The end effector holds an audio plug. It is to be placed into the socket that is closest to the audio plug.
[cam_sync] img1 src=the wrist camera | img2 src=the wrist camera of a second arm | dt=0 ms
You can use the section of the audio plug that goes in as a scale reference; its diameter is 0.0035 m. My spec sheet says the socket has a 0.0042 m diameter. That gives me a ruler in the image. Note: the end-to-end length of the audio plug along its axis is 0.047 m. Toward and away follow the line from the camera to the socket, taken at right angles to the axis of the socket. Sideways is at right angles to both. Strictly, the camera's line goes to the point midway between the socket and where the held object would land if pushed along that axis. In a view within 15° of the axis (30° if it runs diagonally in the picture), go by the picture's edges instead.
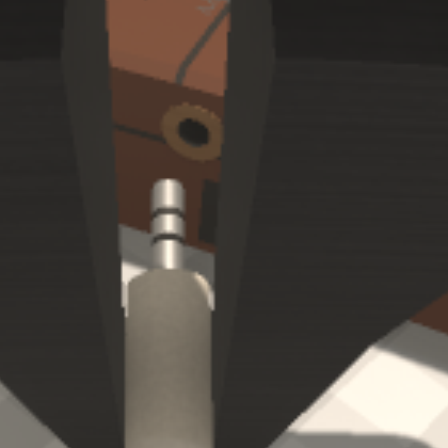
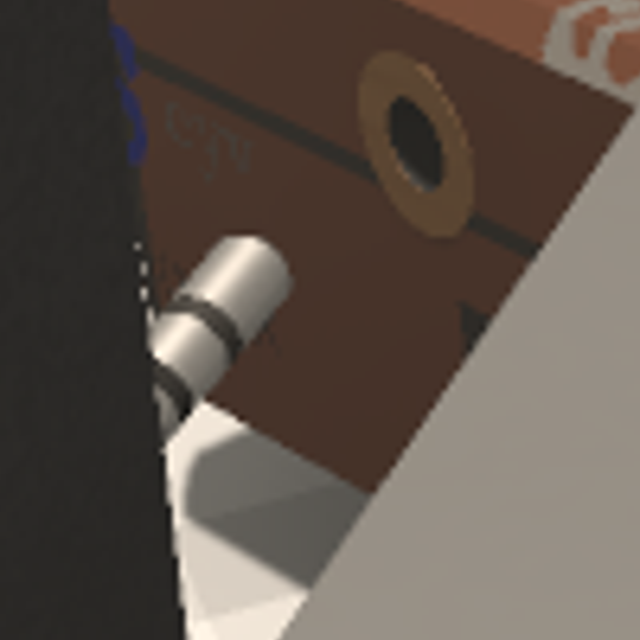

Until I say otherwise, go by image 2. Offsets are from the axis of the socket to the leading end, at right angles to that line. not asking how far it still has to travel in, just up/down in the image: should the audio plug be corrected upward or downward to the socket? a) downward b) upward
b
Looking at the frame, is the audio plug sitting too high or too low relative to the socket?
Too low
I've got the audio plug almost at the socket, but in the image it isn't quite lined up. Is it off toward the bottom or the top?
bottom
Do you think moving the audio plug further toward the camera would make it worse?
No
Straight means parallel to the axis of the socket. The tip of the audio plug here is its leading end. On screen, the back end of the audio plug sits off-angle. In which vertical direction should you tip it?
Up
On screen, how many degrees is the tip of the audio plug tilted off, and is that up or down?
22.5°, up
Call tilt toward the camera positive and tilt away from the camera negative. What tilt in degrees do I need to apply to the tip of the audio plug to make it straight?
+14.1°
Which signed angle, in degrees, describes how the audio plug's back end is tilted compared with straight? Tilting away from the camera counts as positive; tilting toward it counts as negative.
-14.1°
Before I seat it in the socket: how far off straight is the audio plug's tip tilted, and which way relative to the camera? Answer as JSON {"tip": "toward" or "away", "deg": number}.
{"tip": "away", "deg": 14.1}
